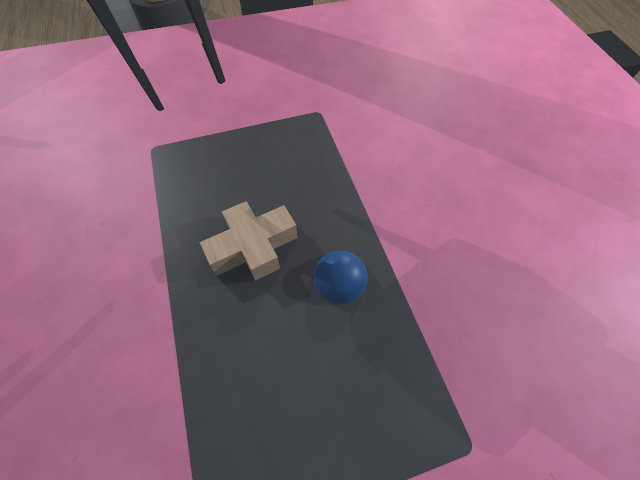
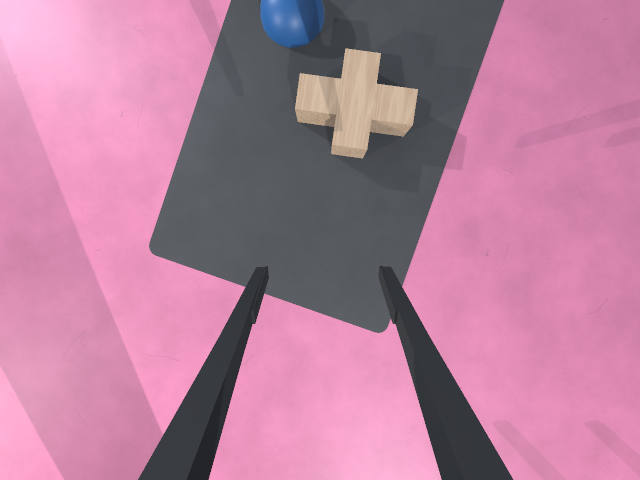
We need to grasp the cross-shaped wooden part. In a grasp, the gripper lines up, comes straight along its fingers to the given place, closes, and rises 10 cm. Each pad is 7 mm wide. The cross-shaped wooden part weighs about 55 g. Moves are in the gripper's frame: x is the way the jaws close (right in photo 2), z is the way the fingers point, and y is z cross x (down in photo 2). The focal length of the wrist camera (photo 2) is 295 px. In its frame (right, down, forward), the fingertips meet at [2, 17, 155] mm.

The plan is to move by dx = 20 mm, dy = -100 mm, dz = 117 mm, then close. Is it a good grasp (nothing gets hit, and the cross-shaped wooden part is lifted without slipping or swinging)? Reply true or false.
false

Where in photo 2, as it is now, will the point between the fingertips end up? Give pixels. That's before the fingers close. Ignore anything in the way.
[349, 69]

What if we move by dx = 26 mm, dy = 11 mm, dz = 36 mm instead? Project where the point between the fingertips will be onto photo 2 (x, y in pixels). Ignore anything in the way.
[362, 256]

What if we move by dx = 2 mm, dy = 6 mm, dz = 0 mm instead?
[327, 280]

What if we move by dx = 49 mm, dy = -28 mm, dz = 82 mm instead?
[390, 178]

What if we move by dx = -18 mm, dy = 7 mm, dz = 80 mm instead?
[299, 223]

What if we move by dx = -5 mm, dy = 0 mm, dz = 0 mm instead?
[313, 271]

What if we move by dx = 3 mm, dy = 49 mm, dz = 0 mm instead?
[328, 341]

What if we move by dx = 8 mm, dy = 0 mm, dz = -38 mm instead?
[342, 321]

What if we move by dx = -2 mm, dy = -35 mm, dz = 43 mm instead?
[319, 183]
